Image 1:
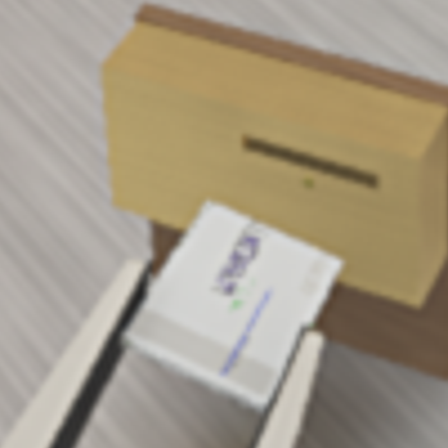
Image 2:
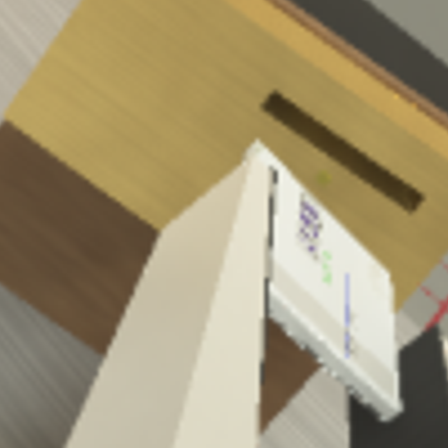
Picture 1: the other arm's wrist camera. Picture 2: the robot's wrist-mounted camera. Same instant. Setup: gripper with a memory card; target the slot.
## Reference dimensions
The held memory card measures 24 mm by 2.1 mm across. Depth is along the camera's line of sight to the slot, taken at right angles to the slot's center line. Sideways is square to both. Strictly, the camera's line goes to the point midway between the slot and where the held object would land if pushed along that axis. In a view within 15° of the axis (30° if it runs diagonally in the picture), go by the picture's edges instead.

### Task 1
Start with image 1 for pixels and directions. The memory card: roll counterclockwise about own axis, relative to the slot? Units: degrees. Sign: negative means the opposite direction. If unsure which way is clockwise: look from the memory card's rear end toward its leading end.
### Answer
-12
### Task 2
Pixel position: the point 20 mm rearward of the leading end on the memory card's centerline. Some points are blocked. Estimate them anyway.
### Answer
(224, 319)
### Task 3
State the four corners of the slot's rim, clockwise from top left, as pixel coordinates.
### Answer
(241, 134), (378, 175), (378, 190), (241, 148)
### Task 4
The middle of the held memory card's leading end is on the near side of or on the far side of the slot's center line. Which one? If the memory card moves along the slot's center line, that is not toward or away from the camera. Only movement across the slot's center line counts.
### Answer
far side
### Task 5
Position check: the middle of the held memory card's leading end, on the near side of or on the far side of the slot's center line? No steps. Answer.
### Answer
far side
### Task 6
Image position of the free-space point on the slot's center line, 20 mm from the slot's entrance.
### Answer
(257, 239)
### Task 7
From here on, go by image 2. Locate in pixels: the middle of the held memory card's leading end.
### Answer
(318, 213)
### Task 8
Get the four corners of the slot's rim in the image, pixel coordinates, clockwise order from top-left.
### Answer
(273, 89), (426, 196), (411, 214), (259, 107)
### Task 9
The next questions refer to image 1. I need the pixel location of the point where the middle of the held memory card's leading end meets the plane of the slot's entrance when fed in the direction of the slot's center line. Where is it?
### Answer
(308, 179)
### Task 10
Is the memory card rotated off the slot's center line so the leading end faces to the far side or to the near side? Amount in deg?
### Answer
far side, 1 degree
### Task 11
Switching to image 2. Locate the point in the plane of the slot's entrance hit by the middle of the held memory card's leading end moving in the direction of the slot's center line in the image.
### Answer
(324, 174)
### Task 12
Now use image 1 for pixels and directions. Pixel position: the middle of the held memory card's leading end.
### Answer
(273, 233)
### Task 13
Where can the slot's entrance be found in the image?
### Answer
(308, 161)
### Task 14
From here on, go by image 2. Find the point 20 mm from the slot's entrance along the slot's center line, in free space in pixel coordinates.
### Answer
(337, 208)
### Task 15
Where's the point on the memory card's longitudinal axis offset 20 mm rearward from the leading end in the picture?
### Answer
(314, 287)
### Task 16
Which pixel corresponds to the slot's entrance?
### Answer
(343, 153)
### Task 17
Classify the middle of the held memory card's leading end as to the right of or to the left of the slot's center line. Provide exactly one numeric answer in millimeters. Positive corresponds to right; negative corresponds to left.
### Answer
-2.1
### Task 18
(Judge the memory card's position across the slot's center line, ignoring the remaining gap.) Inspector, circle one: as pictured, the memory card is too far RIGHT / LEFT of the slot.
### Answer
Left
